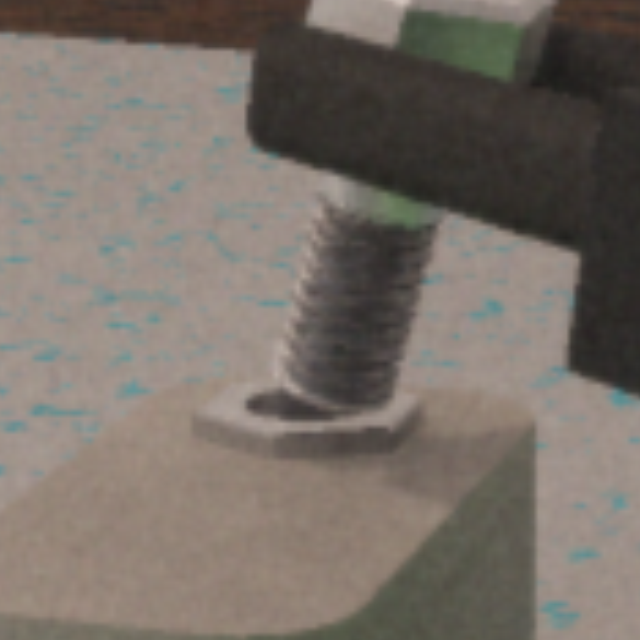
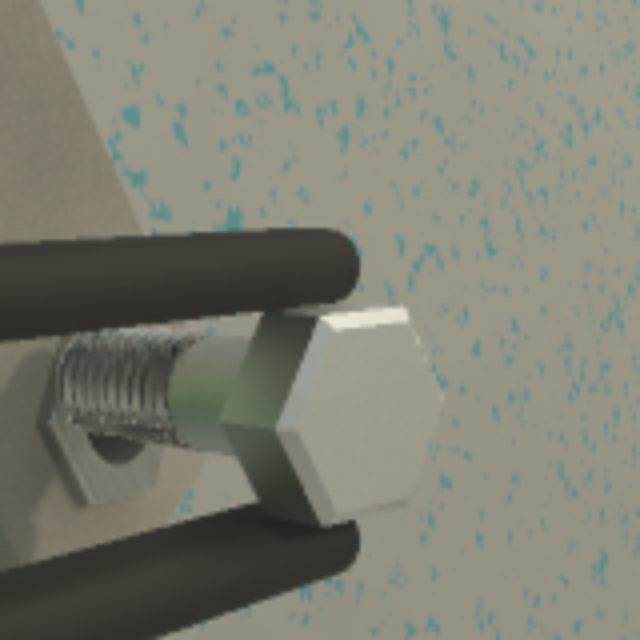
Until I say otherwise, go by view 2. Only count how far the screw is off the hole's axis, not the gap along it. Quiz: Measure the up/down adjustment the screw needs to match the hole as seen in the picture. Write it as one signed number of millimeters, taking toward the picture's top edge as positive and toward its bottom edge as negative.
-4 mm

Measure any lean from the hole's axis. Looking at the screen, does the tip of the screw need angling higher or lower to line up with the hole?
Lower

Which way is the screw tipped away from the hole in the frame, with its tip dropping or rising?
rising

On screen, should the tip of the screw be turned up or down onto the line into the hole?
down

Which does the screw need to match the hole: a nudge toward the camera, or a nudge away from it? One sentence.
It needs a nudge away from the camera.

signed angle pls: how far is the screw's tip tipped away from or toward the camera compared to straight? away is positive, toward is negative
+14°

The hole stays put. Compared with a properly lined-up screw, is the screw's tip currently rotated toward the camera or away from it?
The tip is rotated 14° away from the camera.
